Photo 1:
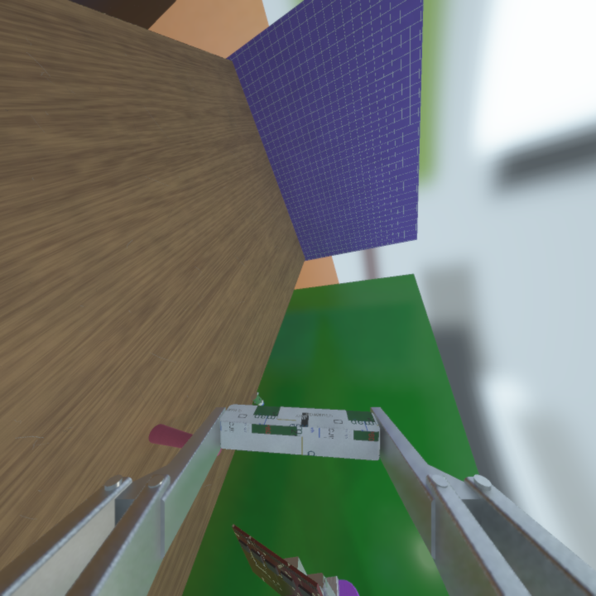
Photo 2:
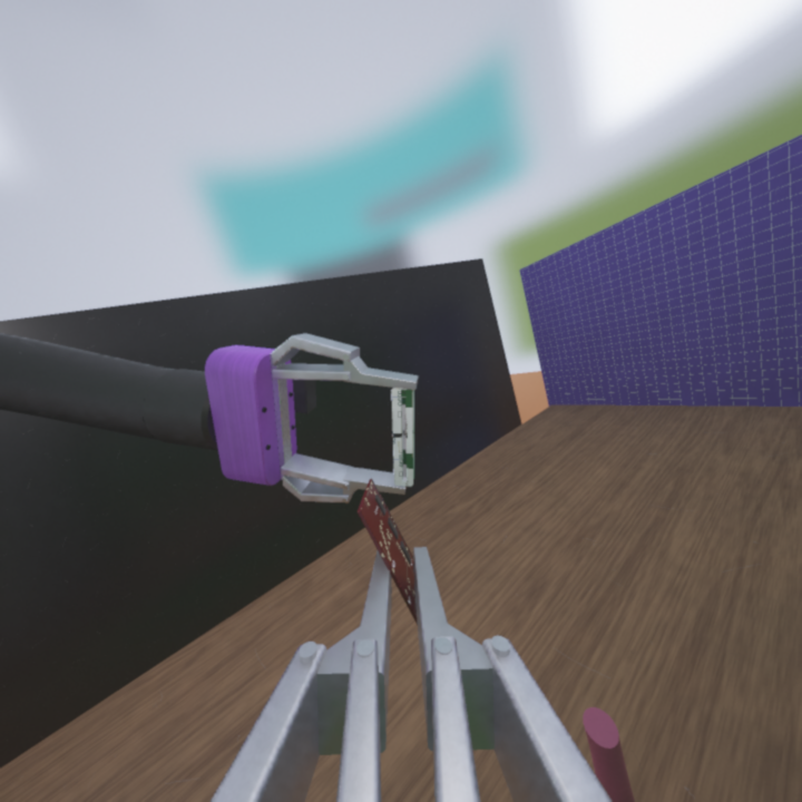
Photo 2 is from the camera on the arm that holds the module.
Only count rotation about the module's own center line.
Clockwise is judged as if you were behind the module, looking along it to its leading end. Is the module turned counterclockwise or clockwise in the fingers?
Counterclockwise
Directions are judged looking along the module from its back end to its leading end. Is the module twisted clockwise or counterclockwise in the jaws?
Counterclockwise
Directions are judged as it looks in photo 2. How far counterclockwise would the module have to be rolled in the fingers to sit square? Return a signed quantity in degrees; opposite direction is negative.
-26
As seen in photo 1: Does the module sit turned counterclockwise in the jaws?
No
